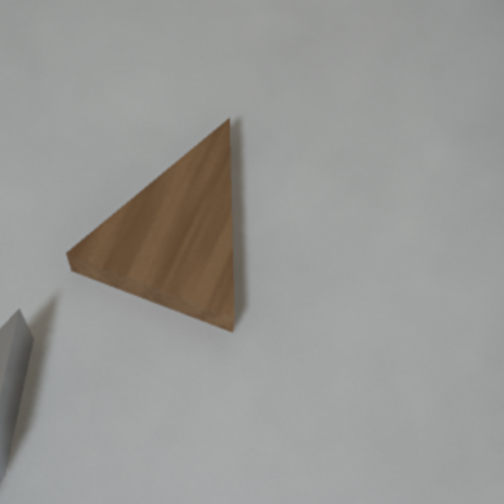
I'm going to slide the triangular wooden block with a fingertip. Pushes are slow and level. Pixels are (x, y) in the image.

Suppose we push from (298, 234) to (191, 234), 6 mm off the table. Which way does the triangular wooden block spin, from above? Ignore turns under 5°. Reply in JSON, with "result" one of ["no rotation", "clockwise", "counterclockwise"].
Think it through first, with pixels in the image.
In the image, it goes mostly left.
The center of mass is at (177, 234).
The push's line passes through the center of mass.
Pushing left, through the center of mass, slides it with almost no turn.
Answer: {"result": "no rotation"}
